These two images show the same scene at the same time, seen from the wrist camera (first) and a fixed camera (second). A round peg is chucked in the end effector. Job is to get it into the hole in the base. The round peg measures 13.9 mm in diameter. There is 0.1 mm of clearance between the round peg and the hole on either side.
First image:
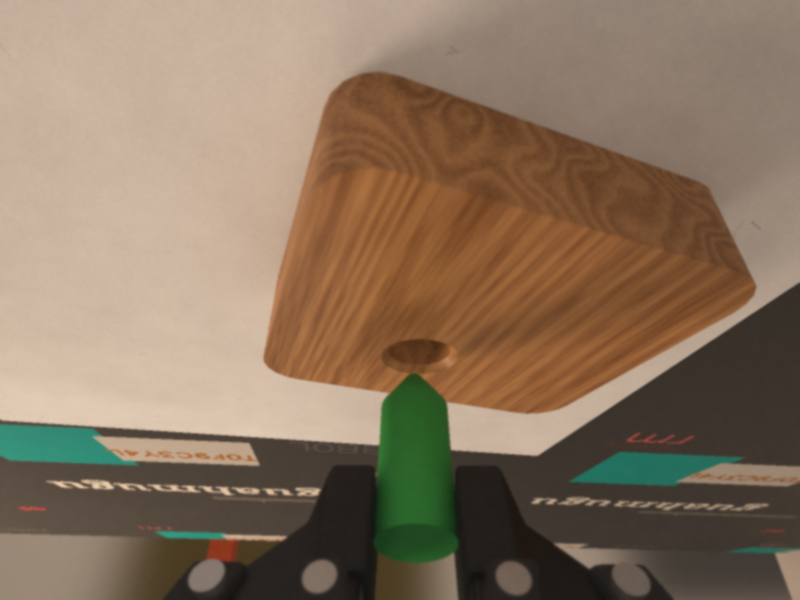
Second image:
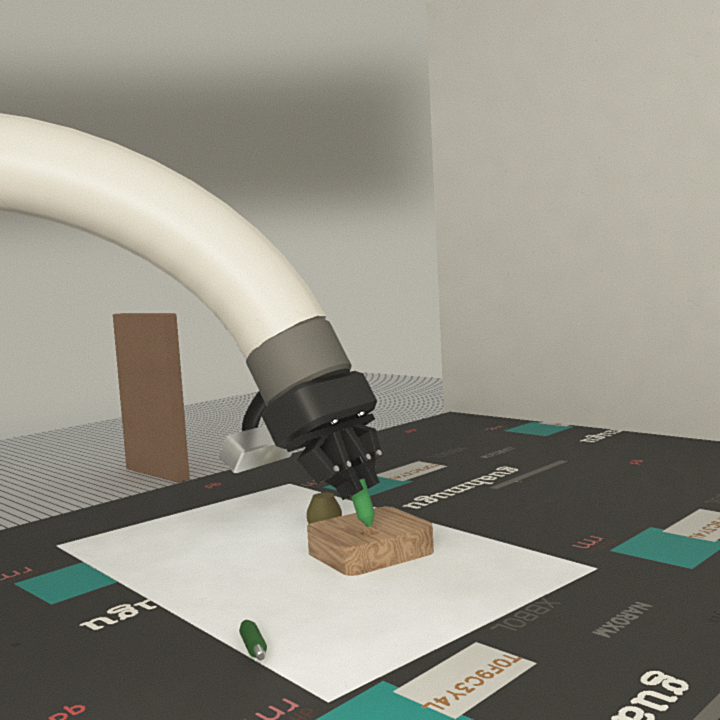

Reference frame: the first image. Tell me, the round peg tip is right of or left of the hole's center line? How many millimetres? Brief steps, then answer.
Tip at [414, 378], hole at [419, 357]
Gap along the axis ≈ 4.8 mm
Pushed straight in, it lands at [413, 359]
Its miss has a component of 5.5 px left
Scale that way ≈ 4.41 px/mm
Offset = 5.5 / 4.41 = 1.2 mm
=> 1.2 mm left
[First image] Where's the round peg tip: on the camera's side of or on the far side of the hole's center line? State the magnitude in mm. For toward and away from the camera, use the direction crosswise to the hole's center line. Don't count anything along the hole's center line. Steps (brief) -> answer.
The first image: tip at [414, 378], hole at [419, 357]
The second image: tip at [369, 526], hole at [369, 531]
Let g be the gap along the axis, d the offset away from the first image's camera, and s the offset to the right in the first image
s ≈ -1.2 mm
In the first image it looks 4.7 mm out along the axis: 0.89 g + 0.45 d = 4.7
In the second image it looks 0.0 mm across the axis (right is positive): 0.8 d + 0.6 s = 0.0
Solving: g = 4.8 mm, d = 0.9 mm
=> 0.9 mm to the far side
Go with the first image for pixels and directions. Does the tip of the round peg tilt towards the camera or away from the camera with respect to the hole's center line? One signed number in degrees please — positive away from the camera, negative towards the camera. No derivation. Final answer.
18
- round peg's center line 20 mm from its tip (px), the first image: [414, 457]
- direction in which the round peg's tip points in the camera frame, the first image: [0.01, -0.62, 0.78]
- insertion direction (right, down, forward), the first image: [0.01, -0.83, 0.55]
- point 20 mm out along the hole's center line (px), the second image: [368, 506]
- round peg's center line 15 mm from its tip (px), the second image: [363, 507]
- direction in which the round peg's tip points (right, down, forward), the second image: [0.30, 0.95, -0.07]
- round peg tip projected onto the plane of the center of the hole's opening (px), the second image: [369, 532]
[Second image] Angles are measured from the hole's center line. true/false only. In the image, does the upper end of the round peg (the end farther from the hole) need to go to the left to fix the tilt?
false
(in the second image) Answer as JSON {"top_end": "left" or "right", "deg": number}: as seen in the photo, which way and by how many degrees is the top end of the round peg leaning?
{"top_end": "left", "deg": 14}
